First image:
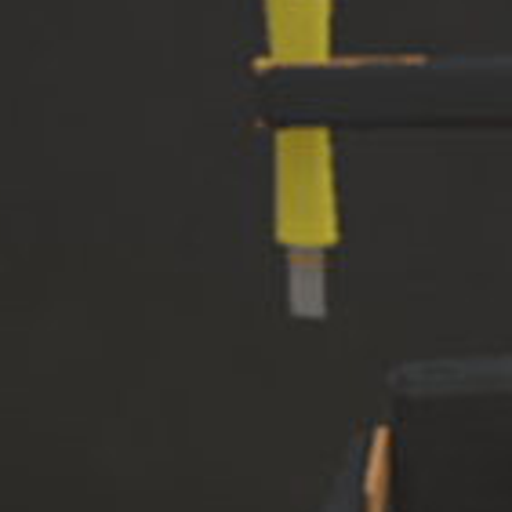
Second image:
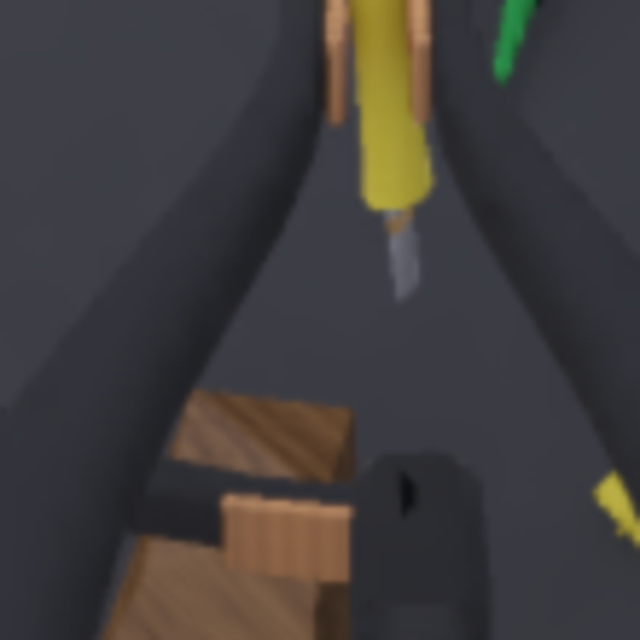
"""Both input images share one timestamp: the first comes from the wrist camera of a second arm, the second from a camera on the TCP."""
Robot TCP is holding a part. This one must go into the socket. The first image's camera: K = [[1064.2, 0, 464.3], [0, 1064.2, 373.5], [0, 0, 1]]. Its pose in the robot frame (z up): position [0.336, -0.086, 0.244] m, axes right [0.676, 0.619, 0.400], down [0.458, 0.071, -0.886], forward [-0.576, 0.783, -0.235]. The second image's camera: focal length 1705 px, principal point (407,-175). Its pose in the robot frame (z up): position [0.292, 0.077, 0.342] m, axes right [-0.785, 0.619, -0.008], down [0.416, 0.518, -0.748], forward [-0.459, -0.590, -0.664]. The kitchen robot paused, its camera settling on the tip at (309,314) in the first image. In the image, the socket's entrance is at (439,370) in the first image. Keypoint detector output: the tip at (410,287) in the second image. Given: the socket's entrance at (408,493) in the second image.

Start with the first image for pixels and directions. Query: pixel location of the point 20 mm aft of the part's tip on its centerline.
(303,160)
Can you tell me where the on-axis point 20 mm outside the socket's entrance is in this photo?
(437,221)
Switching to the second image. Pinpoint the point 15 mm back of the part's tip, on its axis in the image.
(393,139)
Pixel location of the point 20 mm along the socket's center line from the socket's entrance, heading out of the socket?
(406,280)
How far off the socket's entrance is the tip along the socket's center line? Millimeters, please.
8.4 mm
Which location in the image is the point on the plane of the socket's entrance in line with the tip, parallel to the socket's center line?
(410,367)
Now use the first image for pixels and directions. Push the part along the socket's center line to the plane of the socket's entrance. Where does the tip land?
(312,375)
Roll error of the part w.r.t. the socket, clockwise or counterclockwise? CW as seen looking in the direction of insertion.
Clockwise
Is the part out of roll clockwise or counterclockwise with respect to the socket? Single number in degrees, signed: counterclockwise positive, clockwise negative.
-24
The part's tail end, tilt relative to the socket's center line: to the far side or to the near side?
Near side
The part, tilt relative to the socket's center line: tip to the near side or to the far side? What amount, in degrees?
5° to the far side
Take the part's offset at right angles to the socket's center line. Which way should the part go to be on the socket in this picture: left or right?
right
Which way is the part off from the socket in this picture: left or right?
left
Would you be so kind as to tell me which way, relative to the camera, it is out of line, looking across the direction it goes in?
Toward the camera
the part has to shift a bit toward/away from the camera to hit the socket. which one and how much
away, 0.8 mm
